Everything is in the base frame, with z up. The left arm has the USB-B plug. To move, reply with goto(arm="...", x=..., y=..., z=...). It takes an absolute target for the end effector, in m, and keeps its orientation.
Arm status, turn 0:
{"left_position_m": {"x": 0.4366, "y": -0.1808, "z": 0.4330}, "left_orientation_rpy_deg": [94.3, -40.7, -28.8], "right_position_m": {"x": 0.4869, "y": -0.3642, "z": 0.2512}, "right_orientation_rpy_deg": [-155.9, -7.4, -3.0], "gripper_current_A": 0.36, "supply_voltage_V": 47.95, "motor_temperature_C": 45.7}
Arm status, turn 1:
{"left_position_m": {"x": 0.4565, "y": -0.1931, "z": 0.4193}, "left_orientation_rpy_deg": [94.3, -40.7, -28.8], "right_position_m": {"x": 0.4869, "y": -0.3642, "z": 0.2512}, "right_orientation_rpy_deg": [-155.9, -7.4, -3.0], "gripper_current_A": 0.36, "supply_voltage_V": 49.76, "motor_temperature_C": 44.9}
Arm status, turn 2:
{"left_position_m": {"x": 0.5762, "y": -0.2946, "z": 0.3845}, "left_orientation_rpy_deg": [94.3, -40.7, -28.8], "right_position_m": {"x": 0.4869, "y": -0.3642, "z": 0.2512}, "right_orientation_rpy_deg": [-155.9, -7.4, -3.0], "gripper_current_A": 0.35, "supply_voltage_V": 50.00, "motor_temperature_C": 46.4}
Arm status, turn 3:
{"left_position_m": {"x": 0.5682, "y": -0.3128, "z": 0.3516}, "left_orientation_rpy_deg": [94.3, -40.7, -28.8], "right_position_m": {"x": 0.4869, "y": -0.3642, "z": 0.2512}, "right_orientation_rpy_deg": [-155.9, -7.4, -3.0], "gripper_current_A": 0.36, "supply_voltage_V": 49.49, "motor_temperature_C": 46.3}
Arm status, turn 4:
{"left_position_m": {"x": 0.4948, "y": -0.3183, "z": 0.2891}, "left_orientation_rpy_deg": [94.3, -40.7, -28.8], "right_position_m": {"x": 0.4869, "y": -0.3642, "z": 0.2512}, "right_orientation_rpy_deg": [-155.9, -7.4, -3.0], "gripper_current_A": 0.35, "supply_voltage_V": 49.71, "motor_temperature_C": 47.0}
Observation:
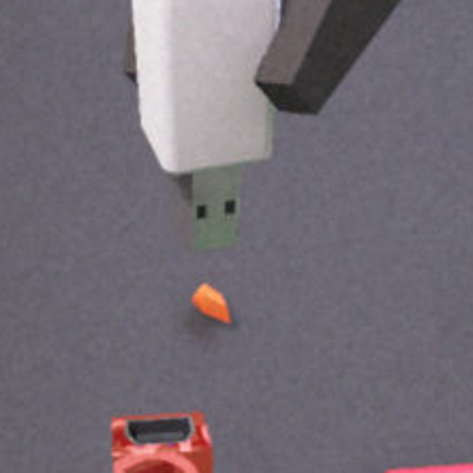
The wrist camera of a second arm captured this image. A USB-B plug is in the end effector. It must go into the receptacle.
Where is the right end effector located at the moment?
{"x": 0.4869, "y": -0.3642, "z": 0.2512}
